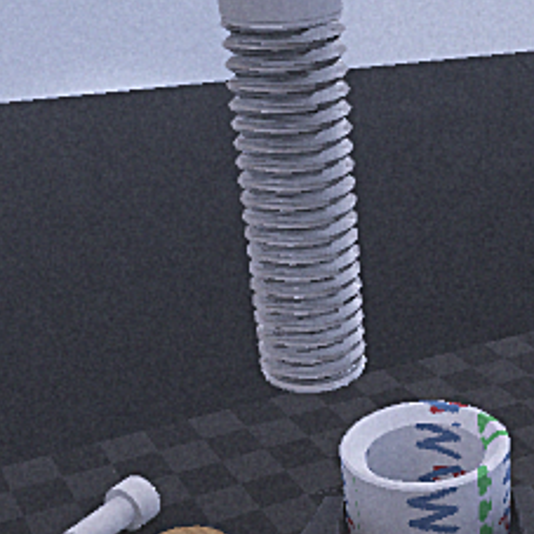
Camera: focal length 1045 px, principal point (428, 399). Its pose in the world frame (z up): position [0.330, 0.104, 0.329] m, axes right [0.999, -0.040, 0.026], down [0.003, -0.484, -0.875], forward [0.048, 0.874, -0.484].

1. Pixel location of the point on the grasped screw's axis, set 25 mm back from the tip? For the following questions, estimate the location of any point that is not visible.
(299, 211)
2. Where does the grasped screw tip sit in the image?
(314, 368)
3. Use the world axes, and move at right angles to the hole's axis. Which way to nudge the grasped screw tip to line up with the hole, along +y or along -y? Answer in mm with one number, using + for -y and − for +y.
+21.1
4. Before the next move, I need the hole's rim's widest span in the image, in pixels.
121
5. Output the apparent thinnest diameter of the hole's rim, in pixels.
62
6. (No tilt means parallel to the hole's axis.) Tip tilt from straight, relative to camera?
2° away from the camera.
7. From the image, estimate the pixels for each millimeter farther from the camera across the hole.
3.9
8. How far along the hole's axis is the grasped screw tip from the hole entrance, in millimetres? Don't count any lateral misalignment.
1.3 mm
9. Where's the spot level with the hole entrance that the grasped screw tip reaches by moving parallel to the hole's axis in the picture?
(314, 376)
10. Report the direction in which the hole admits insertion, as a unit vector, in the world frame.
[0.08, 0.00, -1.00]
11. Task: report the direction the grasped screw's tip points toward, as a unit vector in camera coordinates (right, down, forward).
[0.02, 0.86, 0.52]
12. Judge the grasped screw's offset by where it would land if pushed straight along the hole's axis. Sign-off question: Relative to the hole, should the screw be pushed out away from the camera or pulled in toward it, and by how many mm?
In toward the camera, 22.0 mm
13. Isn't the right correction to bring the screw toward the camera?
Yes
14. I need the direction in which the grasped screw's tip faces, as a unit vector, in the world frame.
[0.05, 0.04, -1.00]
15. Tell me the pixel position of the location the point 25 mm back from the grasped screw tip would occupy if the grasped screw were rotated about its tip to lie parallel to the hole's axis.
(295, 209)
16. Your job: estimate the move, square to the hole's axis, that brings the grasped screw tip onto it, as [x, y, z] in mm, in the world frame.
[15.8, -21.1, 1.3]
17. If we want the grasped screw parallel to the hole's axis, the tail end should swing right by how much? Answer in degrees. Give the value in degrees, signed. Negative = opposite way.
-1
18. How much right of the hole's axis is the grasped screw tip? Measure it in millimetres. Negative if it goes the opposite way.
-14.6
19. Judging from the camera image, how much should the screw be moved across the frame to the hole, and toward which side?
14.6 mm toward the right
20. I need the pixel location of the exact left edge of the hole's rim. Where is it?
(364, 446)
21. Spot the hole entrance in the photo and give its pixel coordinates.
(424, 440)
